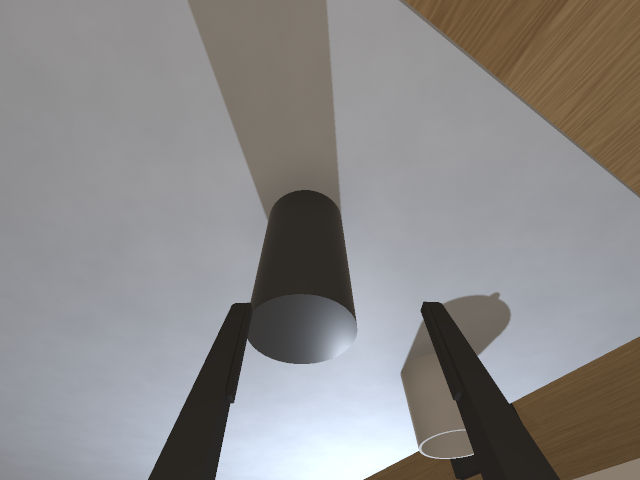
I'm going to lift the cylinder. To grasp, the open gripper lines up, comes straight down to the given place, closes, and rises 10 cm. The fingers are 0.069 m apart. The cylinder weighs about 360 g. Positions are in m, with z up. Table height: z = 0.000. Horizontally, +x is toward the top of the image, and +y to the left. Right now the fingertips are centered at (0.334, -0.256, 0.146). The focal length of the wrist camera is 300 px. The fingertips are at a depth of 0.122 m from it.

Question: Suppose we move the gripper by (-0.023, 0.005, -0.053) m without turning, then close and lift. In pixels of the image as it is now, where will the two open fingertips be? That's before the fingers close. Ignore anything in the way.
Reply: (263, 264) and (379, 263)

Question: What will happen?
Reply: A finger catches its edge, and pushes it aside.

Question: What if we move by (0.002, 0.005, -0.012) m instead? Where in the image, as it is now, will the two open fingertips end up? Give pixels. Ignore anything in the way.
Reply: (245, 283) and (404, 282)

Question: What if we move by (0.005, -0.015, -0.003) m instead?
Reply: (288, 291) and (458, 290)

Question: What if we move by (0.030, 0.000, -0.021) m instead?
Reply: (251, 216) and (421, 216)

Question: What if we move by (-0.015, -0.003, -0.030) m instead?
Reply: (272, 280) and (405, 280)

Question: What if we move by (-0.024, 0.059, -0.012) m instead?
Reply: (140, 323) and (284, 322)

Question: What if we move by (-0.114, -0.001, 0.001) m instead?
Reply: (278, 430) and (387, 428)

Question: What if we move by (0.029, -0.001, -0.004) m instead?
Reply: (245, 243) and (437, 243)

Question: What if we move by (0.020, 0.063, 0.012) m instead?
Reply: (46, 297) and (257, 296)
